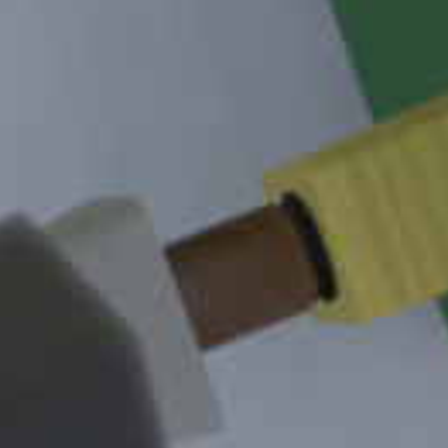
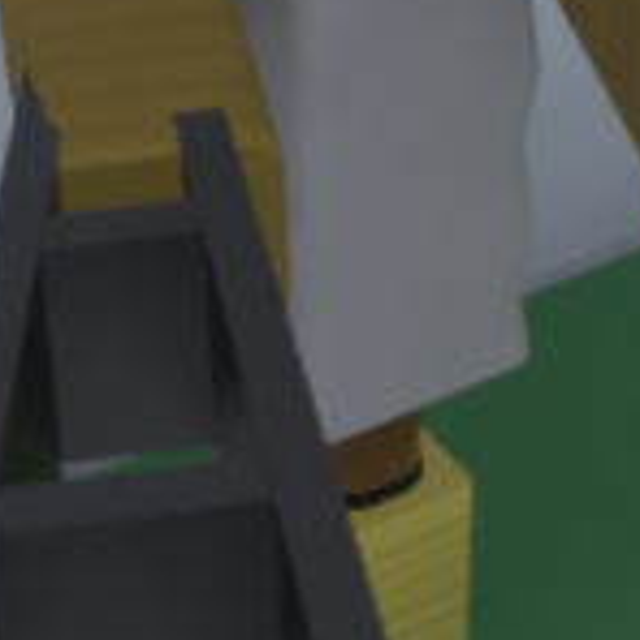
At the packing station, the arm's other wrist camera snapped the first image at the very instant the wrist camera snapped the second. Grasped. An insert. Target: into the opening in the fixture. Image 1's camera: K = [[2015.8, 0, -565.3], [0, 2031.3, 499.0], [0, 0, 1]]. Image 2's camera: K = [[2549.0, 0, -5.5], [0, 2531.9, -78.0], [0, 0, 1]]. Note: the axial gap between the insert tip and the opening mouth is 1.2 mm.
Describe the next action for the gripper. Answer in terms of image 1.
It's lined up and straight, so push it straight in.
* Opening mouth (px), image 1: [308, 247]
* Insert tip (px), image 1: [292, 255]
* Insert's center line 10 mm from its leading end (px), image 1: [142, 315]
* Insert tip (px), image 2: [361, 458]
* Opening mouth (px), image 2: [362, 471]
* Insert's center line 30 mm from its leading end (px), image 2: [362, 41]
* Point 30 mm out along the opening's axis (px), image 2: [362, 60]
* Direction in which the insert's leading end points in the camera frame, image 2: [0.07, 0.86, 0.51]
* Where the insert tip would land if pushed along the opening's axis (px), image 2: [361, 472]
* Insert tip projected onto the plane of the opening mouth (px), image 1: [309, 248]
